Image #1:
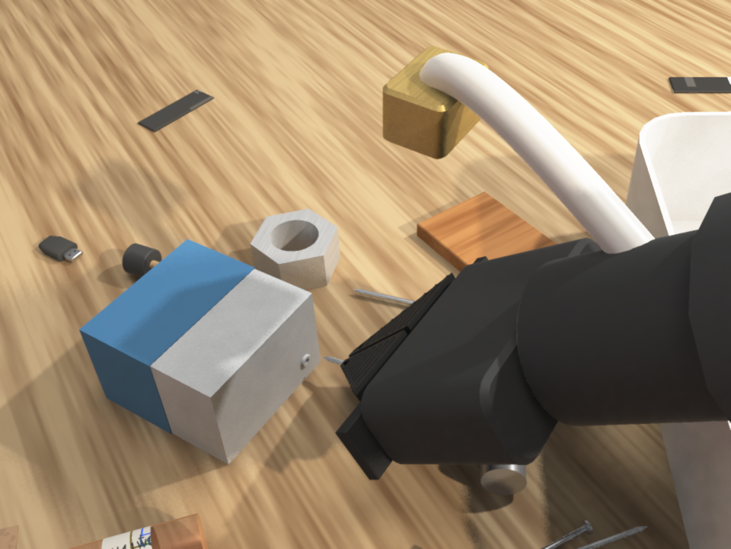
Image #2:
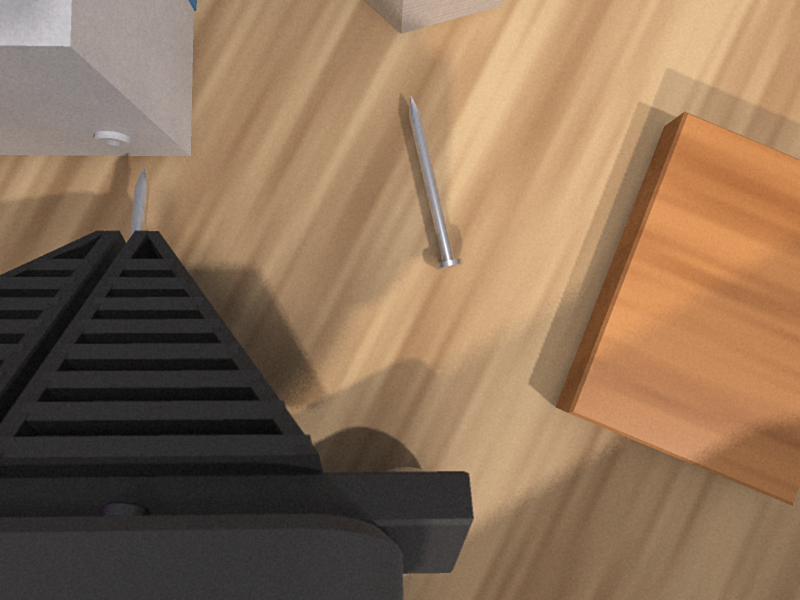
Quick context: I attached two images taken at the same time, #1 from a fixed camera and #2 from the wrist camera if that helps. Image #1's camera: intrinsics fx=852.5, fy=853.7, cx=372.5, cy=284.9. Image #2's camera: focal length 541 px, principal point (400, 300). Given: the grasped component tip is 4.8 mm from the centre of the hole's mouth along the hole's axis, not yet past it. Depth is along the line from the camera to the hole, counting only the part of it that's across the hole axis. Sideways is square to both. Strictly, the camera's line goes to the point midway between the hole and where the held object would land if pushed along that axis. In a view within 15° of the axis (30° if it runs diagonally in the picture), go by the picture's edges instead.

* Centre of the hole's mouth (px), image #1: (307, 361)
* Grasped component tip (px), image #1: (323, 357)
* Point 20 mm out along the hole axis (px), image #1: (344, 378)
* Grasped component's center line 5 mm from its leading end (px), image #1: (332, 359)
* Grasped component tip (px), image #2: (144, 169)
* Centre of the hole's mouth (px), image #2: (113, 142)
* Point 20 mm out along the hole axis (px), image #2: (110, 250)
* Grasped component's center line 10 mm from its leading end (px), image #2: (139, 219)
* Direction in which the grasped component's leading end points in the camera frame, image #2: [-0.02, -0.97, 0.23]
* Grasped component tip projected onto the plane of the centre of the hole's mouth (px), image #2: (144, 143)
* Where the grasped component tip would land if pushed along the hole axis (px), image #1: (314, 353)
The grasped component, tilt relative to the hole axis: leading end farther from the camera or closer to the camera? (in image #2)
Farther
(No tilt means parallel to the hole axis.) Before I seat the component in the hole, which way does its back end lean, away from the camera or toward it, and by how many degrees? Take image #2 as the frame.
Toward the camera, by 9 degrees.
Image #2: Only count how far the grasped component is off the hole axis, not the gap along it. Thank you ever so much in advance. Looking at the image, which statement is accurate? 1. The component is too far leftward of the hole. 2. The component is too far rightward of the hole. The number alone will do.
2
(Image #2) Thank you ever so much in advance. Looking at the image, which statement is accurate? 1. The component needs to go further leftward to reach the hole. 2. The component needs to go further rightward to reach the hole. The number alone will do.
1
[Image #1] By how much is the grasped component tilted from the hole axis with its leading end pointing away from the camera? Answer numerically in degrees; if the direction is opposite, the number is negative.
+8
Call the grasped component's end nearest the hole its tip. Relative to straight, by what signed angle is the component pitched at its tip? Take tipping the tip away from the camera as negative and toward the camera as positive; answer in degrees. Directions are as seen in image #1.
-8°
